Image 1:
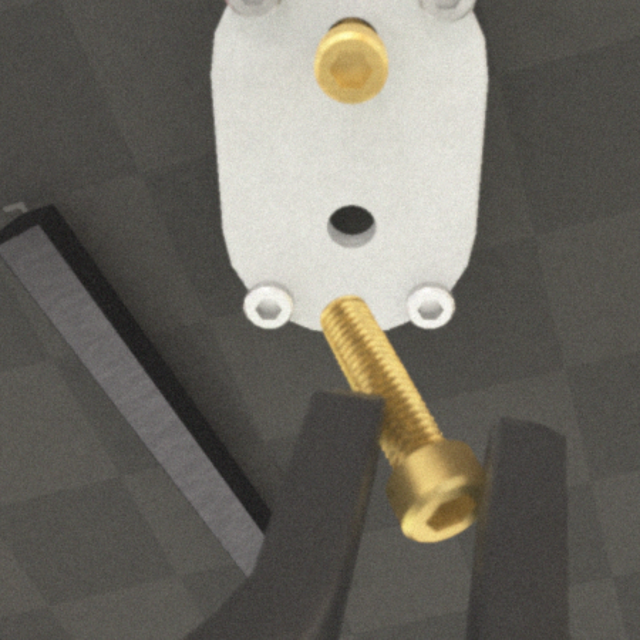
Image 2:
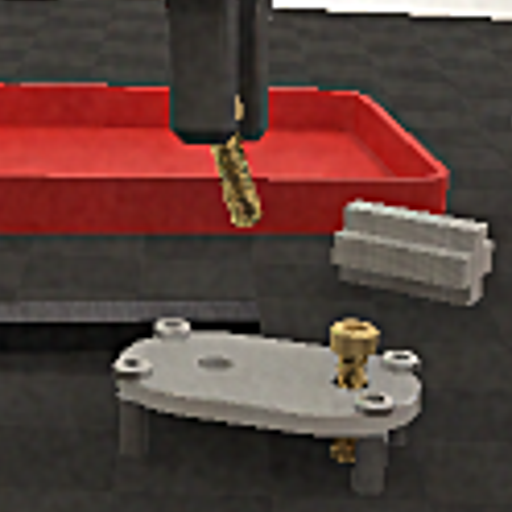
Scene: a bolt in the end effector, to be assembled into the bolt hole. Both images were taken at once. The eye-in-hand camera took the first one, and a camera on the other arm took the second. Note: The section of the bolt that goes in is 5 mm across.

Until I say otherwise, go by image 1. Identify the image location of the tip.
x=342, y=312
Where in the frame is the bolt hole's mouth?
x=351, y=227
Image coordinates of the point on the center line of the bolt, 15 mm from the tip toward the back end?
x=405, y=429
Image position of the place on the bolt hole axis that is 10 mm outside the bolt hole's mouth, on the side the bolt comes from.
x=350, y=267
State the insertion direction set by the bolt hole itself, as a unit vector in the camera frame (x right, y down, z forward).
[-0.04, -0.46, 0.89]
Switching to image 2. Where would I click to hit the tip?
x=247, y=218
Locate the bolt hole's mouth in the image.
x=215, y=363
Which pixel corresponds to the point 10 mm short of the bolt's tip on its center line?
x=232, y=167
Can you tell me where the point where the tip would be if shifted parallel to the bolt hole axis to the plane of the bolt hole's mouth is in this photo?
x=240, y=365
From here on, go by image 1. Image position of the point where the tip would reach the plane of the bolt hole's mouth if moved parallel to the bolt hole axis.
x=347, y=196
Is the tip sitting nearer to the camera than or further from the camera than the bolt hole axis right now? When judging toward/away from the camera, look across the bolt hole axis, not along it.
nearer
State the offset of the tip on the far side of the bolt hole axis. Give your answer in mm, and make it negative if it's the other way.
-4
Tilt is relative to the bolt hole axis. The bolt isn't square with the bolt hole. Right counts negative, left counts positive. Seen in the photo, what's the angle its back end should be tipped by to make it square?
22°
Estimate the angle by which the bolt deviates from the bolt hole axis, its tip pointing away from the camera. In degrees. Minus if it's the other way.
-10
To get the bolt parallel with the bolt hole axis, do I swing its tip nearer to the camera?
no
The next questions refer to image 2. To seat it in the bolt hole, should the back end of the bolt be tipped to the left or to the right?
right
